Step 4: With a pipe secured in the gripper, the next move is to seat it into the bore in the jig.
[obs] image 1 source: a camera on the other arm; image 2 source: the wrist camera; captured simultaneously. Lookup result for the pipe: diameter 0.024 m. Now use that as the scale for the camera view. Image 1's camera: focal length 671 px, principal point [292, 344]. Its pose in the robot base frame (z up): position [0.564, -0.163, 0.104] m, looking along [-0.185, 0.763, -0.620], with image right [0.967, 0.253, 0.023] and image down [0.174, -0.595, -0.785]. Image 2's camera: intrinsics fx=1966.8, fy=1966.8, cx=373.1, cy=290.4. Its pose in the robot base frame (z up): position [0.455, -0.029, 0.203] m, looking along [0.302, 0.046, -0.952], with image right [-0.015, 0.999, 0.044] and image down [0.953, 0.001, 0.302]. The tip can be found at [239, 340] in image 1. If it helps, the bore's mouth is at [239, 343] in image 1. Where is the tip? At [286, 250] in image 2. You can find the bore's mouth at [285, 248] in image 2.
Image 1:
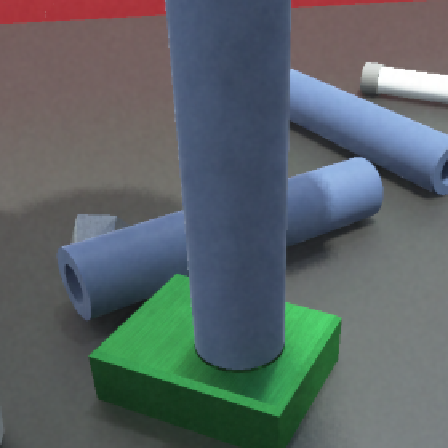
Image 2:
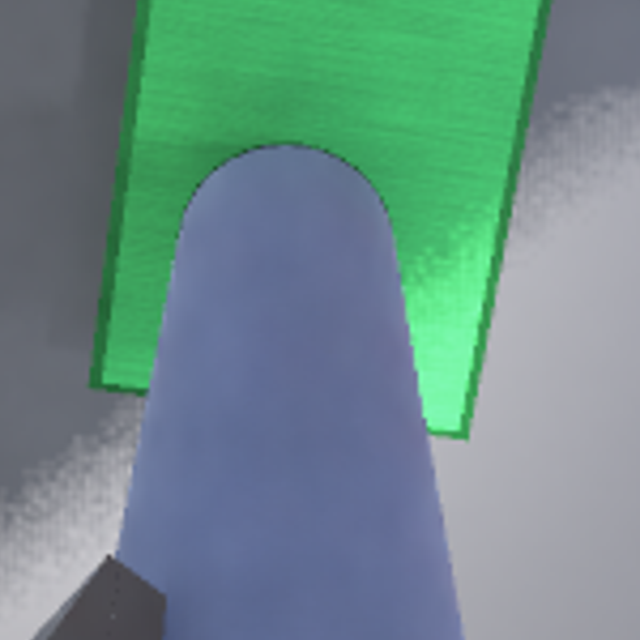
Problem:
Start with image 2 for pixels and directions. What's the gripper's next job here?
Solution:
It's lined up and straight, so push it straight in.
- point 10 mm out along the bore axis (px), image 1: [238, 312]
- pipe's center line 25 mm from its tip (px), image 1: [237, 259]
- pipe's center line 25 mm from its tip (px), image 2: [285, 322]
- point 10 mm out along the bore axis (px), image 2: [286, 274]
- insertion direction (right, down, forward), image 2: [-0.04, -0.30, 0.95]
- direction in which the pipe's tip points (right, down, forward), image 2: [-0.04, -0.30, 0.95]
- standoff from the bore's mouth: 1.0 mm
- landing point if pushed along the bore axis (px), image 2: [286, 248]
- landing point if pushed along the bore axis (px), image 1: [239, 343]
